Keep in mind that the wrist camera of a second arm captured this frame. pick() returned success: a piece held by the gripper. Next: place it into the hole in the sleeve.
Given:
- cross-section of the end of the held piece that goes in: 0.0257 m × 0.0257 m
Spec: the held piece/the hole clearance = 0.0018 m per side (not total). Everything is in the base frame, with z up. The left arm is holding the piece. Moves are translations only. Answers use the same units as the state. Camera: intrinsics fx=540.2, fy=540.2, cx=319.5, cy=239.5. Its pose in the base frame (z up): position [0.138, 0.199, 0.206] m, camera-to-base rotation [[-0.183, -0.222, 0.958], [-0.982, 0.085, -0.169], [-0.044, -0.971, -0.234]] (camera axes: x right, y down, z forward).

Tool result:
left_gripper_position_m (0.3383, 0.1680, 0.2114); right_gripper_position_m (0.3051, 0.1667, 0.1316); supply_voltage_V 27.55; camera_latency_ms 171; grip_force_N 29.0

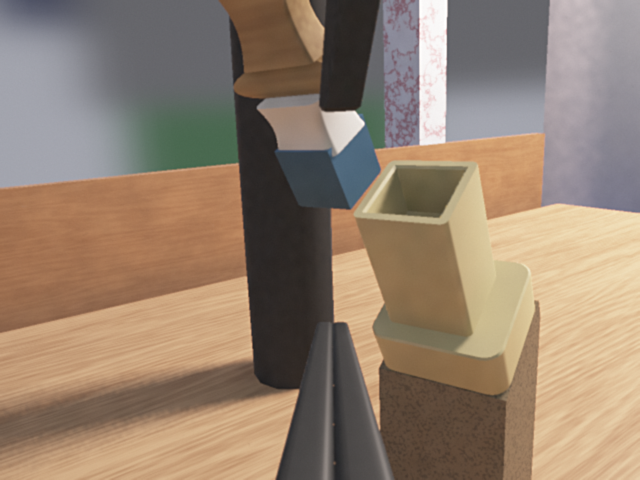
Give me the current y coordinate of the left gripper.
0.1680 m
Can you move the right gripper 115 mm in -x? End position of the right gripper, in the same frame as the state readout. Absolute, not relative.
(0.1901, 0.1667, 0.1316)
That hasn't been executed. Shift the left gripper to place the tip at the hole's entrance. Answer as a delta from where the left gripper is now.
(-0.0194, -0.0246, 0.0011)
